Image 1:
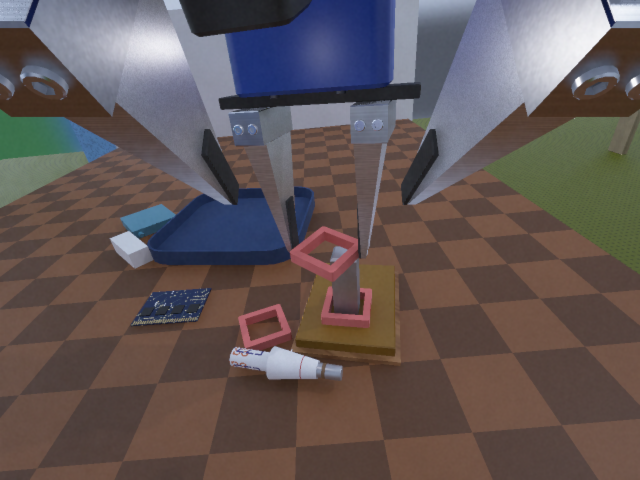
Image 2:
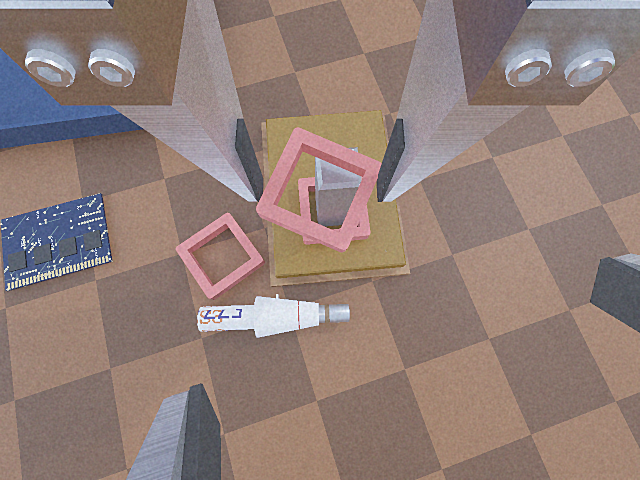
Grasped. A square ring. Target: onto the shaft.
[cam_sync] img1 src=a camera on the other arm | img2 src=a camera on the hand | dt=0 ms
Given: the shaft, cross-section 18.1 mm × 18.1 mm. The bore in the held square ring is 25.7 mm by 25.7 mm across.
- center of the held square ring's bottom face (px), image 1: [328, 256]
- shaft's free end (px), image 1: [344, 252]
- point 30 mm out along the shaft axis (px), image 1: [342, 214]
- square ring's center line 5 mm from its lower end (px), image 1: [327, 250]
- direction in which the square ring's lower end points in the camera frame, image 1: [0.09, 0.80, 0.60]
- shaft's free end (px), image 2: [338, 166]
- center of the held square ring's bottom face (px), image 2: [319, 193]
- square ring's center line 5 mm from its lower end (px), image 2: [320, 189]
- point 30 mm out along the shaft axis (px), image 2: [343, 123]
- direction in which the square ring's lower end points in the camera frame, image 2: [-0.03, 0.16, 0.99]
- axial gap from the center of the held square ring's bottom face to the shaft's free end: 5.1 mm
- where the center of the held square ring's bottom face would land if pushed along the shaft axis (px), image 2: [319, 198]
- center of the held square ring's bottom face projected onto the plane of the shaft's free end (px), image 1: [328, 262]

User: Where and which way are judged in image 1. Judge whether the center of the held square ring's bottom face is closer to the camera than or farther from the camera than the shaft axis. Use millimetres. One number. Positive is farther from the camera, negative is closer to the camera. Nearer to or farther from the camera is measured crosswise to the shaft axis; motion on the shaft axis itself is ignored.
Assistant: -11.3

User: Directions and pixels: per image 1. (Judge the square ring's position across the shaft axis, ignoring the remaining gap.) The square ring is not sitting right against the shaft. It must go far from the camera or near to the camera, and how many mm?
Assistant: Far from the camera, by 11.3 mm.

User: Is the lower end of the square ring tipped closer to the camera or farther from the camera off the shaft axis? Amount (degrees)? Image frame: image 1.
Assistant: 6° farther

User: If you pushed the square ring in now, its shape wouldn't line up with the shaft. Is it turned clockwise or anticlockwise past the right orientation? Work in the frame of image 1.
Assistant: It's turned clockwise past it.

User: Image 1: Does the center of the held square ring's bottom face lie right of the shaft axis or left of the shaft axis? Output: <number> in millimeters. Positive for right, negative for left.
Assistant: -11.4

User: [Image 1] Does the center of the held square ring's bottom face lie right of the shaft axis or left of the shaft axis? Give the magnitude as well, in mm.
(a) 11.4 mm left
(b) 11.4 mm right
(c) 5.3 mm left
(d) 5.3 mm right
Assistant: a

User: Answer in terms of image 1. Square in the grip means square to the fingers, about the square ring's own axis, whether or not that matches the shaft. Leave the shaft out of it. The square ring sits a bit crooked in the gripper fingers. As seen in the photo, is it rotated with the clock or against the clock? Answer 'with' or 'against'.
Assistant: with

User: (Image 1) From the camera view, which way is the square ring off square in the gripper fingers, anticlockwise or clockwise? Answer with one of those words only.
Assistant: clockwise
